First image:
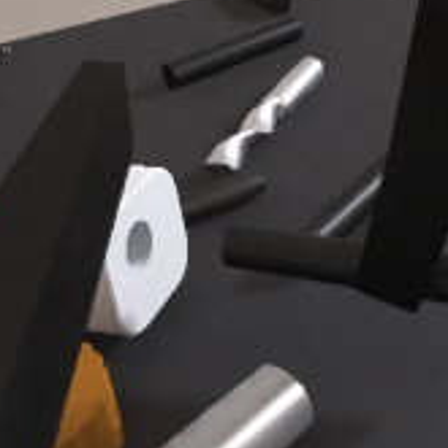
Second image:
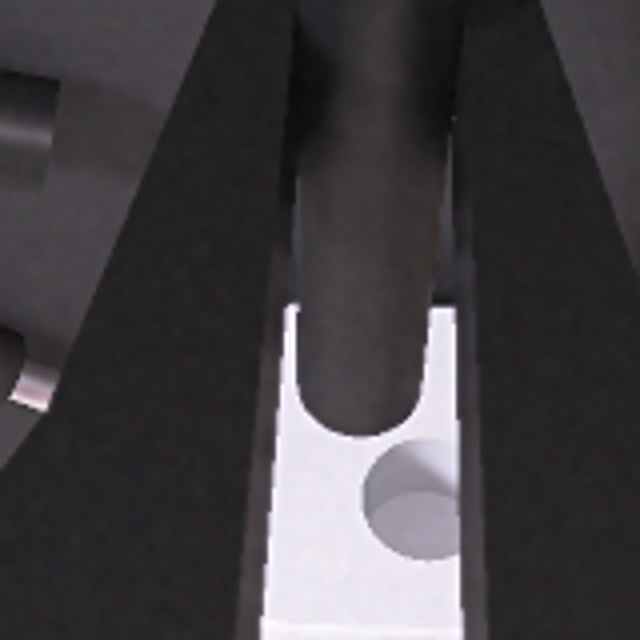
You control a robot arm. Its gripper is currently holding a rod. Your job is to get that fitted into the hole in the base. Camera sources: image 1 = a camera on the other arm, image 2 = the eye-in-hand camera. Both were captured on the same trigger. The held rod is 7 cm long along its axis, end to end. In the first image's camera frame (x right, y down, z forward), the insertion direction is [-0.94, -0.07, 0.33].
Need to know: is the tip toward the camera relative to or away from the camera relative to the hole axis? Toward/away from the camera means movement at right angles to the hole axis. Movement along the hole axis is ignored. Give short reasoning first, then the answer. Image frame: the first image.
The first image: tip at (231, 244), hole at (139, 246)
The second image: tip at (359, 381), hole at (427, 498)
Let g be the gap along the axis, d the offset away from the first image's camera, and s the offset downward in the first image
s ≈ -2.9 mm
In the first image it looks 24.1 mm out along the axis: 0.87 g + 0.49 d = 24.1
In the second image it looks -7.6 mm across the axis (right is positive): -0.86 d + 0.52 s = -7.6
Solving: g = 23.7 mm, d = 7.1 mm
Answer: away
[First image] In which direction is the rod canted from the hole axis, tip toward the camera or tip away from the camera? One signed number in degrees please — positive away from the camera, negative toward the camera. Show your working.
If it were straight, the rod would be seen about 66° from end-on
It's seen about 67° from end-on
Its back end leans 67 - 66 = 1° away from the camera, so its tip points toward the camera
Answer: -1
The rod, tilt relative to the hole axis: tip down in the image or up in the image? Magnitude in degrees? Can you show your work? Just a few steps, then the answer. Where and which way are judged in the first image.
Tip at (231, 244)
50 mm back along its center line: (411, 273)
If it were straight, that would be at (412, 261)
The difference has a component of 11.9 px down in the image
At about 3.95 px/mm, that's 11.9 / 3.95 = 3.0 mm
Its back end leans asin(3.0 / 50) = 3° that way, so its tip points up in the image
Answer: up, 3 degrees
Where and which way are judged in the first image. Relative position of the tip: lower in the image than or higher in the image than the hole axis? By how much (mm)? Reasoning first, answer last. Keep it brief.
Tip at (231, 244), hole at (139, 246)
Gap along the axis ≈ 23.7 mm
Pushed straight in, it lands at (153, 236)
Its miss has a component of 10.5 px up in the image
Scale that way ≈ 3.65 px/mm
Offset = 10.5 / 3.65 = 2.9 mm
Answer: higher, 2.9 mm
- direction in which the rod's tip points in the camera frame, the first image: [-0.94, -0.13, 0.32]
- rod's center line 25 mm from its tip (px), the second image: (368, 236)
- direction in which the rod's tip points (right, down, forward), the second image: [-0.03, 0.58, 0.82]
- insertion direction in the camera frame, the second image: [-0.01, 0.53, 0.85]
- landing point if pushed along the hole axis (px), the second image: (357, 480)
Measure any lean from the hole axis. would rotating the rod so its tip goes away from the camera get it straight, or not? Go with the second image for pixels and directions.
yes
